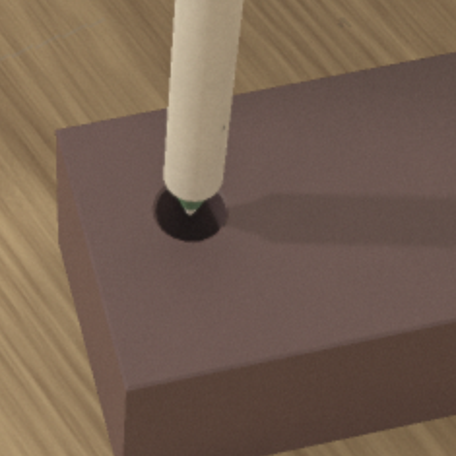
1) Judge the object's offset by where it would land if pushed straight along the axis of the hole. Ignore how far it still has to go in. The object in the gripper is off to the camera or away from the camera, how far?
To the camera, 1.0 mm.

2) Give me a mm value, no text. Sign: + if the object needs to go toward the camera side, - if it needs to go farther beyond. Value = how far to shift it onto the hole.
-1.0
